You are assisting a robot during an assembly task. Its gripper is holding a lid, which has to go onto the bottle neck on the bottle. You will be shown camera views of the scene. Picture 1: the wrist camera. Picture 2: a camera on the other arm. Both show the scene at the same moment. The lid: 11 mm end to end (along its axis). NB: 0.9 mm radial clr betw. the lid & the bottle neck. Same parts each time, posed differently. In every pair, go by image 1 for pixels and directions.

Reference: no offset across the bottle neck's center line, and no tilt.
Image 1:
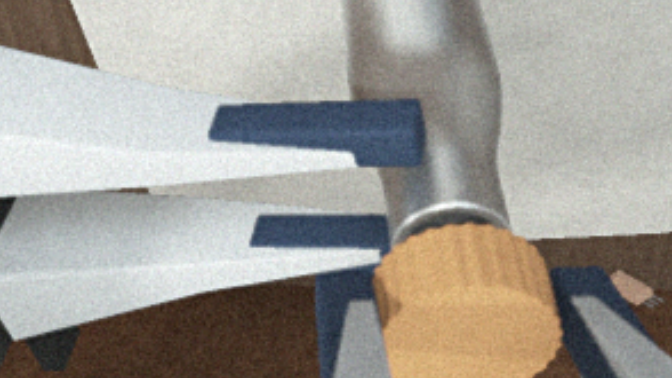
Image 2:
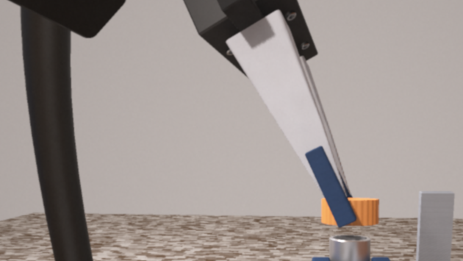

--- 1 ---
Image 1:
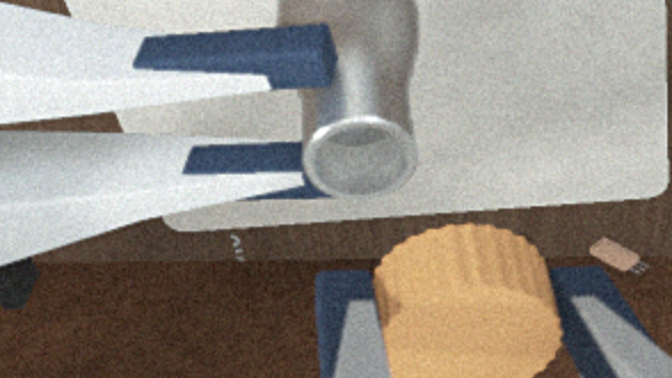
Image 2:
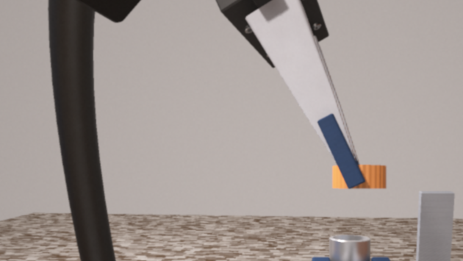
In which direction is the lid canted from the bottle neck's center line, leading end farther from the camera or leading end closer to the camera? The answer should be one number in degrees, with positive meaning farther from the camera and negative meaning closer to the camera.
0

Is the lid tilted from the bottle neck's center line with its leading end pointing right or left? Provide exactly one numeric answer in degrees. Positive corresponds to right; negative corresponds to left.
0
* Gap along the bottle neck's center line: 23.9 mm

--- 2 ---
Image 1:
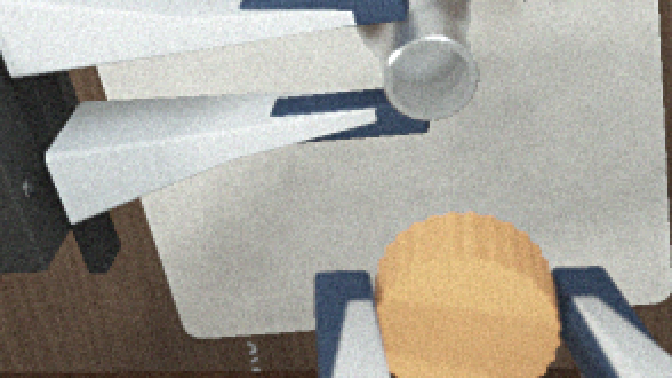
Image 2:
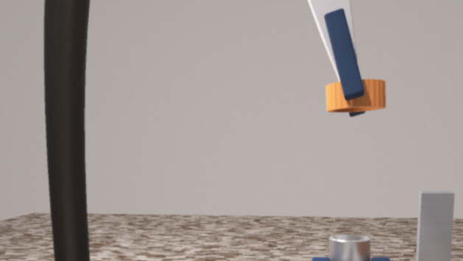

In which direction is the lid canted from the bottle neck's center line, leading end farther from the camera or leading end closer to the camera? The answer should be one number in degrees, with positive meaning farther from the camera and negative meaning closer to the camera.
4

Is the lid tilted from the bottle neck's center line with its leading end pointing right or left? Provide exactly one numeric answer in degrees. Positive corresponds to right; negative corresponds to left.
7
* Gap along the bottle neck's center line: 61.3 mm

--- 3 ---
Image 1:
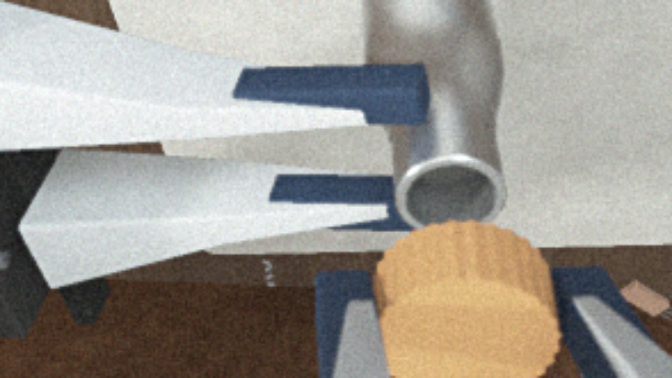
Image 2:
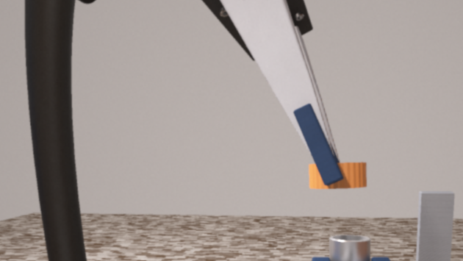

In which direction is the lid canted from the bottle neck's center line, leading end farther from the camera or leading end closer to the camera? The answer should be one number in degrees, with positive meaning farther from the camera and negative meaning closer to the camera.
2

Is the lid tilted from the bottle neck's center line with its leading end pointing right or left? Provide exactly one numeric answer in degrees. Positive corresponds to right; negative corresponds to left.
2
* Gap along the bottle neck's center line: 24.6 mm
